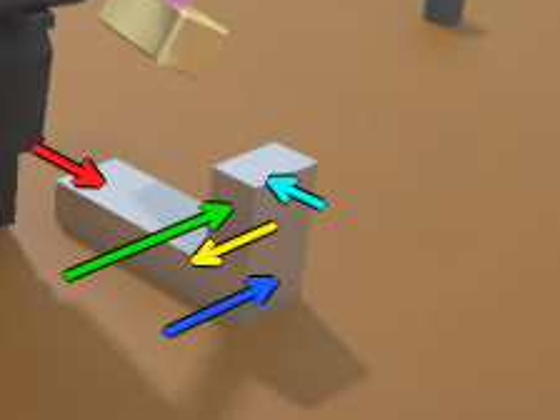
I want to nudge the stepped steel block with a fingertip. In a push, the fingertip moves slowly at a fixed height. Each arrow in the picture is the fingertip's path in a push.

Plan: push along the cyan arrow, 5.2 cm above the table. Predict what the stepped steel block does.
It slides along with almost no turn.
